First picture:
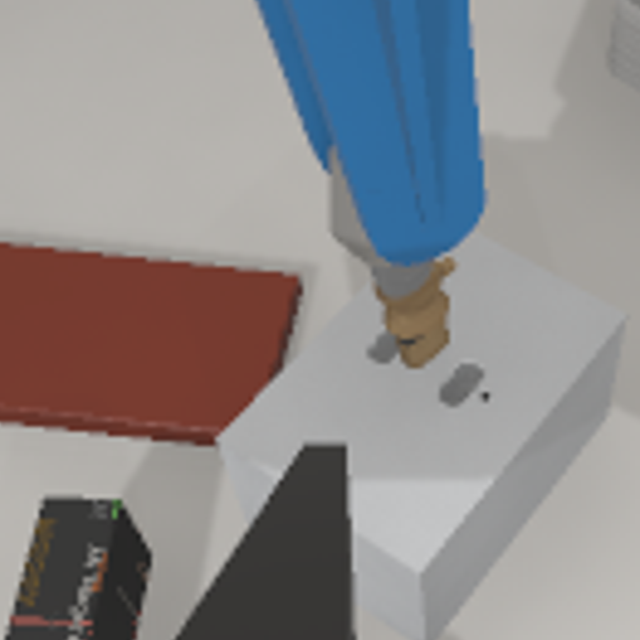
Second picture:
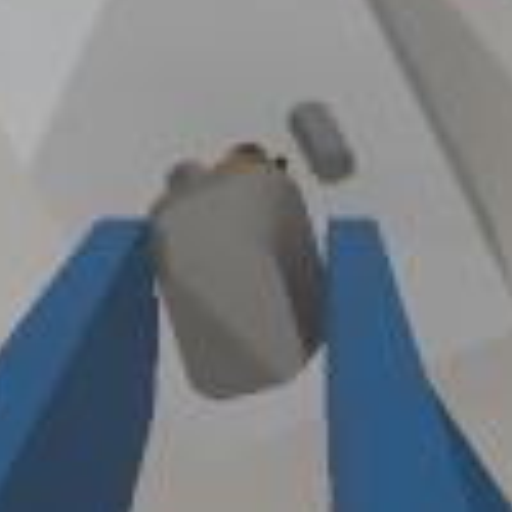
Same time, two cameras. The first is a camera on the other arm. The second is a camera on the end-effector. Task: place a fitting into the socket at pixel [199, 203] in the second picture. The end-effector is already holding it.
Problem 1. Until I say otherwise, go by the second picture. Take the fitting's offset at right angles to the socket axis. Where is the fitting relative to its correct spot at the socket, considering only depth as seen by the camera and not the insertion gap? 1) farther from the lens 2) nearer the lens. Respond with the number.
2

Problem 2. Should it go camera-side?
No.

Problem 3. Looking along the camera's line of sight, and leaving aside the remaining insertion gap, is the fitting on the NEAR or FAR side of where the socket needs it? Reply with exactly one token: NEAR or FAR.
NEAR

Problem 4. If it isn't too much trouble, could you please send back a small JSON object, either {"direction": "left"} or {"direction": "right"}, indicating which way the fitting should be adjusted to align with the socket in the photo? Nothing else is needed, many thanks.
{"direction": "left"}

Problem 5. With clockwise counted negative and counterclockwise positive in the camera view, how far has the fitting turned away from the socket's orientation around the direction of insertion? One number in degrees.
-11°

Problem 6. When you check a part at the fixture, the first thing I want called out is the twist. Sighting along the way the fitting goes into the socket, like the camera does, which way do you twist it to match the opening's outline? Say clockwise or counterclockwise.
counterclockwise

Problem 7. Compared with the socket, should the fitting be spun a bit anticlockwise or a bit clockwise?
anticlockwise

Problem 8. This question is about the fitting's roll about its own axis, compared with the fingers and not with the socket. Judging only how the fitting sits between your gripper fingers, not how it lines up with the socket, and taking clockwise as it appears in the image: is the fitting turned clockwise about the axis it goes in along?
No

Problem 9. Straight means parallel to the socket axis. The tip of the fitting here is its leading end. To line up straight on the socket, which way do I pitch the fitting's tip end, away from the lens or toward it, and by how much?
Toward the lens, 6°
